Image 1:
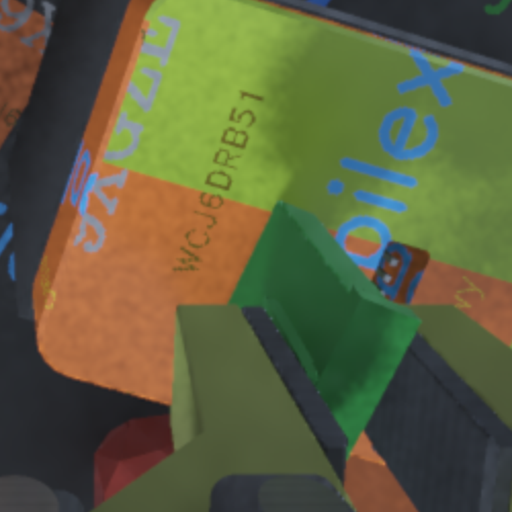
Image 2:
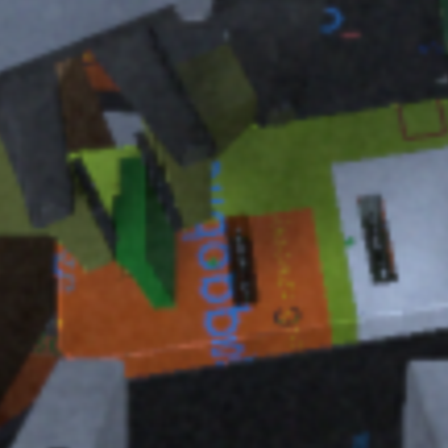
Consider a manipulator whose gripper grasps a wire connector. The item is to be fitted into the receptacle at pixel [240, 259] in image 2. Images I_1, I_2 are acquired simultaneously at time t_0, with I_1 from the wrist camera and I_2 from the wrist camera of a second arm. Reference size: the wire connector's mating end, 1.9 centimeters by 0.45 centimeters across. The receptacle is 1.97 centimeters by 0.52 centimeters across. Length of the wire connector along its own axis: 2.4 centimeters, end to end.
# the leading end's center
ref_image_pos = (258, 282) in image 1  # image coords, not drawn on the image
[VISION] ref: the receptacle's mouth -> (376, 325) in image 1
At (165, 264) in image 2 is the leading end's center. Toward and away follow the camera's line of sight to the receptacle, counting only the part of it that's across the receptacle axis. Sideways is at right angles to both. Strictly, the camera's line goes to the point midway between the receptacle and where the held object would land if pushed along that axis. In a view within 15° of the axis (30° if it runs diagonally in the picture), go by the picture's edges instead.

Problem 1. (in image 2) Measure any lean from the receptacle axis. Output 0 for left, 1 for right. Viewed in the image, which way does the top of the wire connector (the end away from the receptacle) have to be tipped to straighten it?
1
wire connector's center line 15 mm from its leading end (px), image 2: (145, 230)
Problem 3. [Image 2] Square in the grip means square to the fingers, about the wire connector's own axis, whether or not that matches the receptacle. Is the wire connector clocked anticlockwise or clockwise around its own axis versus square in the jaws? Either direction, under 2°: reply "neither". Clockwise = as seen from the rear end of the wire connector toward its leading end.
clockwise
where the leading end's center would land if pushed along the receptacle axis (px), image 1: (257, 280)
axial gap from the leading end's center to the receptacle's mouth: 0.6 mm
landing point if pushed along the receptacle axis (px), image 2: (165, 265)
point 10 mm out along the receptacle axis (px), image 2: (234, 236)
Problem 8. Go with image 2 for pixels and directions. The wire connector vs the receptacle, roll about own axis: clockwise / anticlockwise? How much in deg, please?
4.4° clockwise
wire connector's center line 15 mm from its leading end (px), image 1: (299, 356)
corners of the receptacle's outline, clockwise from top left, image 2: (222, 217), (248, 213), (260, 303), (233, 307)
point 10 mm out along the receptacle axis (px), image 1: (423, 377)
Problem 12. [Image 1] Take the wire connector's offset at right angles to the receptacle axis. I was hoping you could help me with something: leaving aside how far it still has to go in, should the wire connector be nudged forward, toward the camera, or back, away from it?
back
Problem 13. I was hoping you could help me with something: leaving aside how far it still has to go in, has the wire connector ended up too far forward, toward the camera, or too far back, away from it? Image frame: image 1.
forward
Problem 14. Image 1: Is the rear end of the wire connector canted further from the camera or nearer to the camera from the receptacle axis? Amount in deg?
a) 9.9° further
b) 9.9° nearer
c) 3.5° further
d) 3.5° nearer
d
